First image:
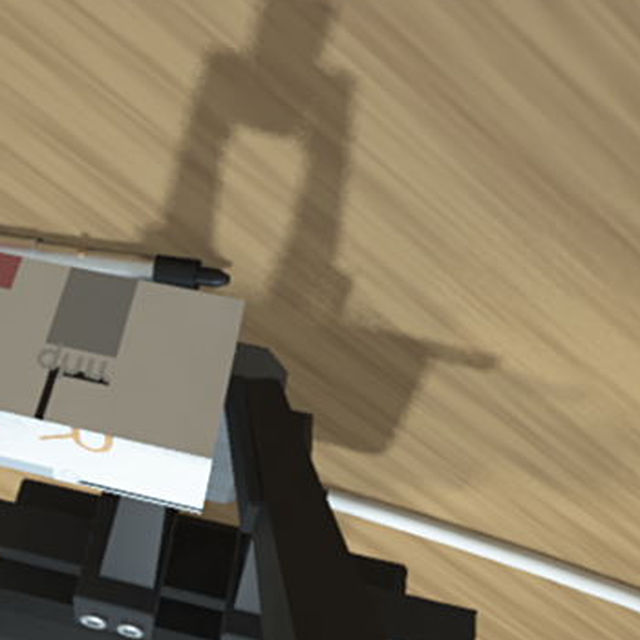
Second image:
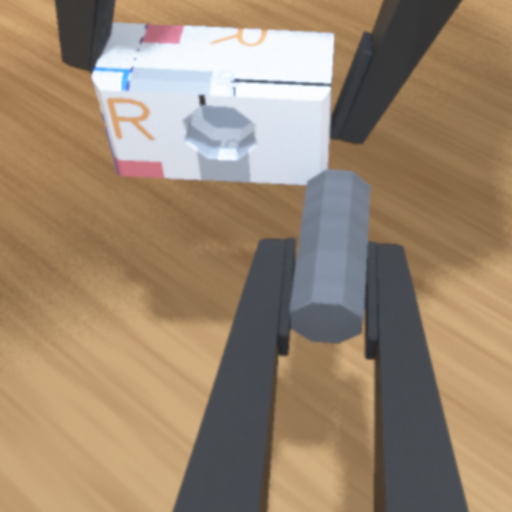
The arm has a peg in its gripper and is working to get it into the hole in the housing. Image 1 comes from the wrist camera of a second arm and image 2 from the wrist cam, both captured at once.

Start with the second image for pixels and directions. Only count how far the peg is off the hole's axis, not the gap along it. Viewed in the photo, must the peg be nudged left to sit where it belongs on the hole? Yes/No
Yes

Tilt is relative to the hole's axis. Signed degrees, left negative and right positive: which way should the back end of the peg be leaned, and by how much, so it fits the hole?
+2°

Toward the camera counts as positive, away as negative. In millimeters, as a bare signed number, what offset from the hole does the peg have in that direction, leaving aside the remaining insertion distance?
-12
